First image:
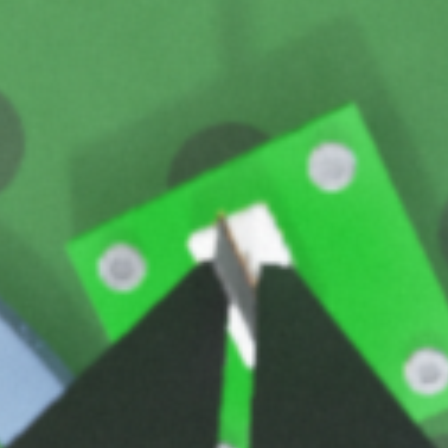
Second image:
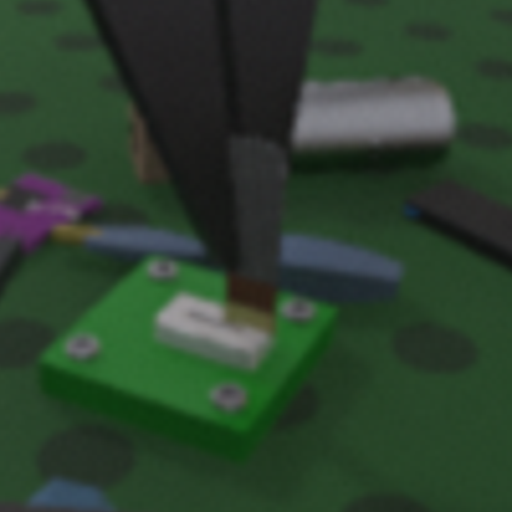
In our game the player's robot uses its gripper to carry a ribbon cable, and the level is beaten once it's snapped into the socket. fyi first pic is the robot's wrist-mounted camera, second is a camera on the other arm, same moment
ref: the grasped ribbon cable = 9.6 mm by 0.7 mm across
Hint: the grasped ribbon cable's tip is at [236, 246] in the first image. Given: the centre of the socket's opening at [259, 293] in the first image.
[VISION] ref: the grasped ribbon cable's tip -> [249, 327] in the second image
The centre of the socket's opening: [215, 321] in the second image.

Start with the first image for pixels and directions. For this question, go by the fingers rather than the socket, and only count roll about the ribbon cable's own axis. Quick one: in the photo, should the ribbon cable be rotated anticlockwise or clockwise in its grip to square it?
It should be rotated clockwise in its grip.
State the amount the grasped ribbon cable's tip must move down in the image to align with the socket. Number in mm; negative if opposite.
5.8
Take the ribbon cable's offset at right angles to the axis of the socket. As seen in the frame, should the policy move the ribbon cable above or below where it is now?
Below
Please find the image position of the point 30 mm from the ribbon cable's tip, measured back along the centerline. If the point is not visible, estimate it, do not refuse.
[234, 292]
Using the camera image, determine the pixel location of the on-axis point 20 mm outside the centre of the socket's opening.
[258, 326]
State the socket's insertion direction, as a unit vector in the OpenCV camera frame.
[0.12, -0.20, 0.97]
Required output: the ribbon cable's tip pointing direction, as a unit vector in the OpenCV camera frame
[0.11, -0.20, 0.97]
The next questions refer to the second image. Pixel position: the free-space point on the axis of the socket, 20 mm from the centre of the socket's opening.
[219, 220]
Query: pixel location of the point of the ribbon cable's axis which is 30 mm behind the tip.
[256, 169]
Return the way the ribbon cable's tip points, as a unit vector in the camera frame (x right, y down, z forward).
[-0.02, 0.83, 0.56]
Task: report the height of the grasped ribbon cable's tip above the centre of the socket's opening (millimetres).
1.0 mm
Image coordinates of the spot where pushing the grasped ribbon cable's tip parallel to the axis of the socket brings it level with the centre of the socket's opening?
[249, 331]
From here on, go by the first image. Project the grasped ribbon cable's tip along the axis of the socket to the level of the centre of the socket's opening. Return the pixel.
[237, 245]
